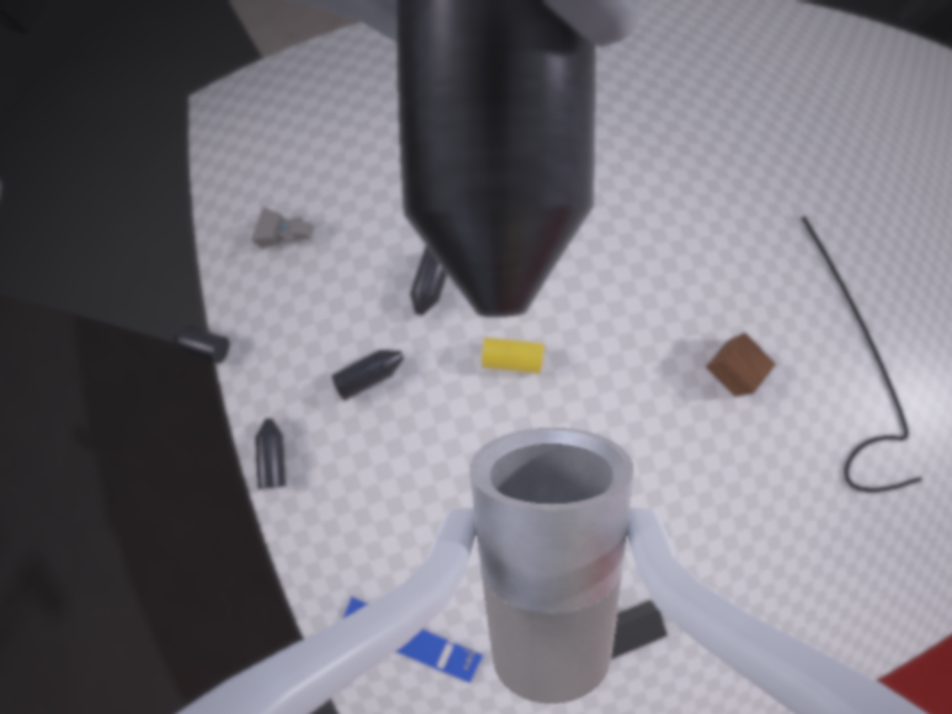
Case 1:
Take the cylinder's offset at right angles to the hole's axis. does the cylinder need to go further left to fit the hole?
no
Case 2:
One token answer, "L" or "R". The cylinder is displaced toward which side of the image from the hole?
L
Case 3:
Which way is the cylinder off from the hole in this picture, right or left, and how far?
Left, 5.9 mm
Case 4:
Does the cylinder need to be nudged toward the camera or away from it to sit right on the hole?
Away from it
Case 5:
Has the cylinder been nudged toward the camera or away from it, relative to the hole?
Toward it
